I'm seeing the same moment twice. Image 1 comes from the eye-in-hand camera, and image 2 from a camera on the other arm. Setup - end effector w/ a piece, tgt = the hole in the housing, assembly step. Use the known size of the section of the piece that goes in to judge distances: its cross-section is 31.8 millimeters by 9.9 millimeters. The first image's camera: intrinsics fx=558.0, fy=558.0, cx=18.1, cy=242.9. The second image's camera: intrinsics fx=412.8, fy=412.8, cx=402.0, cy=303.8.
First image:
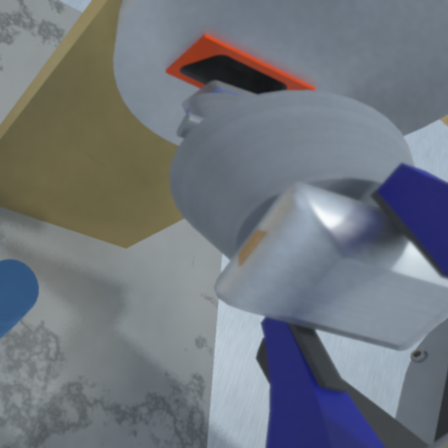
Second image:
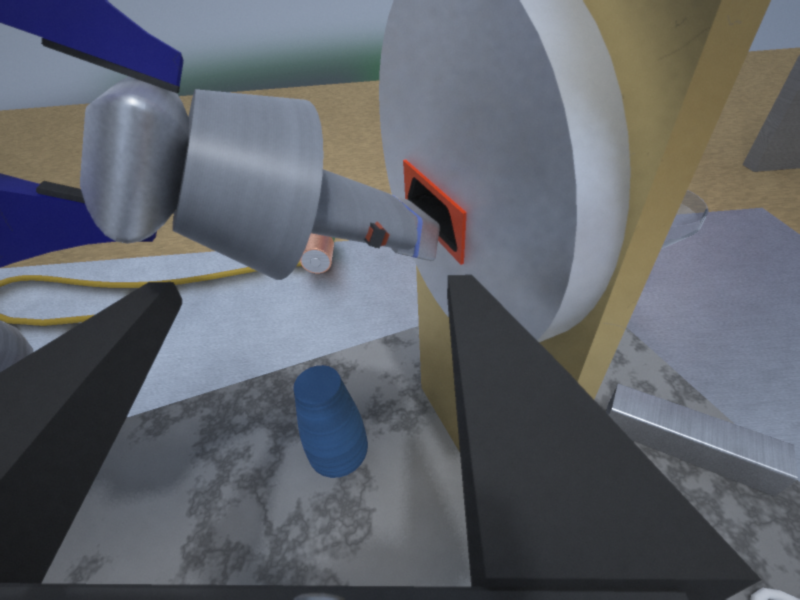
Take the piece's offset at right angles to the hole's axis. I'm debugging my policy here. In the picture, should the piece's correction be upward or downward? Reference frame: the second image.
Upward

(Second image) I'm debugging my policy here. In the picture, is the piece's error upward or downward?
Downward

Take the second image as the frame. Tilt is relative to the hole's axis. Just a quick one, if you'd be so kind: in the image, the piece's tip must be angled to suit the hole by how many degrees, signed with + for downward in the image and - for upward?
-27°

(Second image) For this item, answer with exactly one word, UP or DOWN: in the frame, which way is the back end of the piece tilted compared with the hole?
UP

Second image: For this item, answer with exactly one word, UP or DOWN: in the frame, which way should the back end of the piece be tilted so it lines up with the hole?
DOWN

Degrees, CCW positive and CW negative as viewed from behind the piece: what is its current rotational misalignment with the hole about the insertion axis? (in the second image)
7°

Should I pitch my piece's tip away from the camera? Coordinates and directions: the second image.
No.

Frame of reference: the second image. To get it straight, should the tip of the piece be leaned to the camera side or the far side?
Lean it 15° to the camera side.
